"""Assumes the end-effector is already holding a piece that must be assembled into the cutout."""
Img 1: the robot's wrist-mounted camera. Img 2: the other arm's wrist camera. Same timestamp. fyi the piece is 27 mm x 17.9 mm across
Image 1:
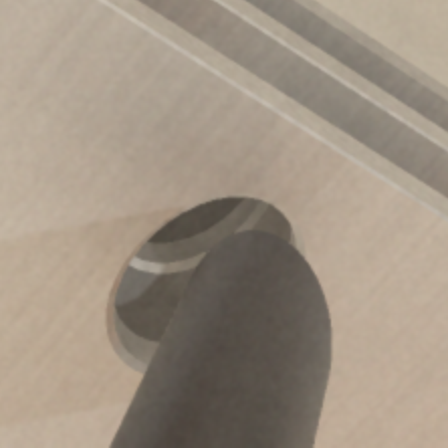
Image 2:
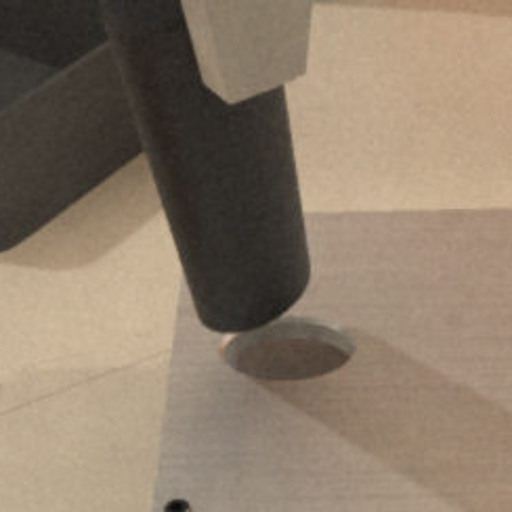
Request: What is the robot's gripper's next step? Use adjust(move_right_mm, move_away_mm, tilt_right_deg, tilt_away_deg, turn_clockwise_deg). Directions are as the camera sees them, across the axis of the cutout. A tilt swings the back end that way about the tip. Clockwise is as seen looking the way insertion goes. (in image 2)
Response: adjust(6.0, -2.0, 4, 20, 35)
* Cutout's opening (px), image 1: (204, 288)
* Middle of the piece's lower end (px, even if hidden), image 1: (256, 337)
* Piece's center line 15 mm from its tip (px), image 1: (235, 398)
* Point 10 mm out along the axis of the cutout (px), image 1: (211, 340)
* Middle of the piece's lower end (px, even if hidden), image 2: (254, 291)
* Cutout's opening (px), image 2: (287, 347)
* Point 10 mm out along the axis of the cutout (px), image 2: (284, 312)
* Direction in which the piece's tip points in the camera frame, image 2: [0.05, 0.37, 0.93]
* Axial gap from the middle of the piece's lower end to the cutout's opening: 14.7 mm
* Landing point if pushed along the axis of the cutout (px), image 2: (259, 344)
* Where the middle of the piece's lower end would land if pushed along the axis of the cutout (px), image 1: (243, 260)
